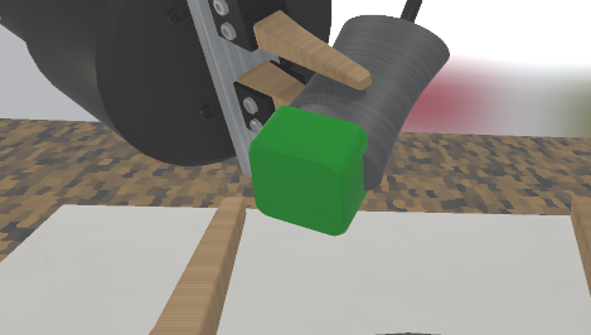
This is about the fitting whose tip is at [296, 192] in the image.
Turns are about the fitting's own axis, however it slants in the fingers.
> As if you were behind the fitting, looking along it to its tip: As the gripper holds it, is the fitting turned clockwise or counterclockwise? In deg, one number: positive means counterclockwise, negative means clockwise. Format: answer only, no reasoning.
+9
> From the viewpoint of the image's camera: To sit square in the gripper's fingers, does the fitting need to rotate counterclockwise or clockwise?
Counterclockwise
